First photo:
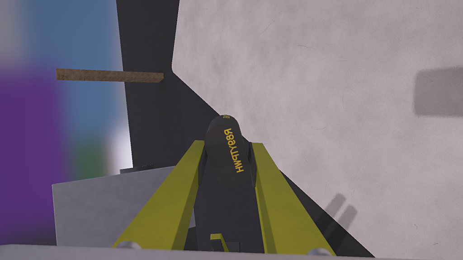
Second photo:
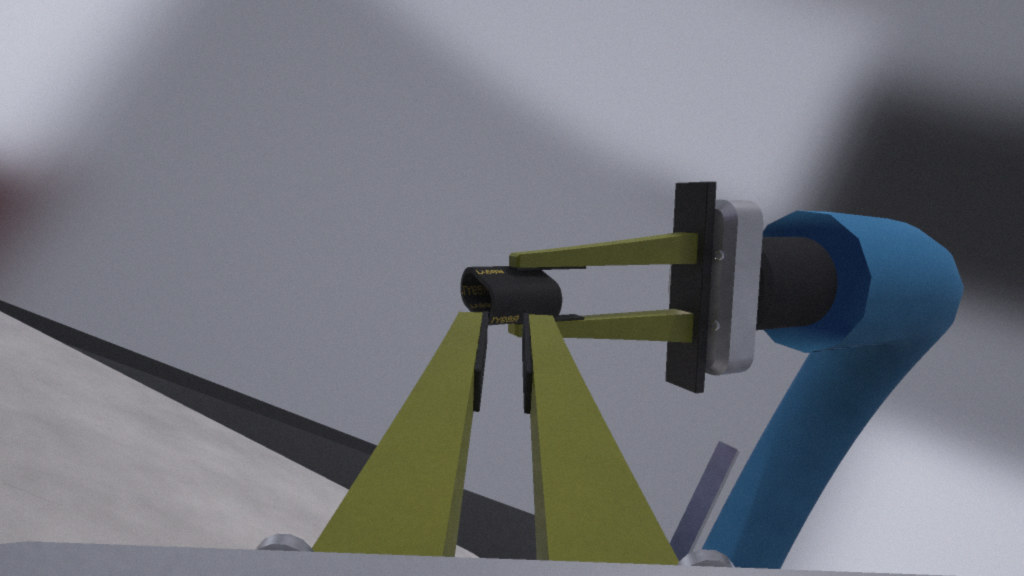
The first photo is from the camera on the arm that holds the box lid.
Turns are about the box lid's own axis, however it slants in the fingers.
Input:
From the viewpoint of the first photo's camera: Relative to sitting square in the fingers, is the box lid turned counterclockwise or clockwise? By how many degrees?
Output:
Counterclockwise, 18.8°

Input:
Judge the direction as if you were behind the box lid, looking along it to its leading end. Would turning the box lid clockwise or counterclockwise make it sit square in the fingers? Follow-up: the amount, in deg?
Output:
Clockwise, 18.8°

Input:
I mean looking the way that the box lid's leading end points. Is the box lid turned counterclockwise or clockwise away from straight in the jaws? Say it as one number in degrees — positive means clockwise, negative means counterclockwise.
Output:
-18.8

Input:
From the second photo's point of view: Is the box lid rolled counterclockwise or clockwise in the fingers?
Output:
Clockwise

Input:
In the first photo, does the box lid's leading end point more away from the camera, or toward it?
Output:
Away
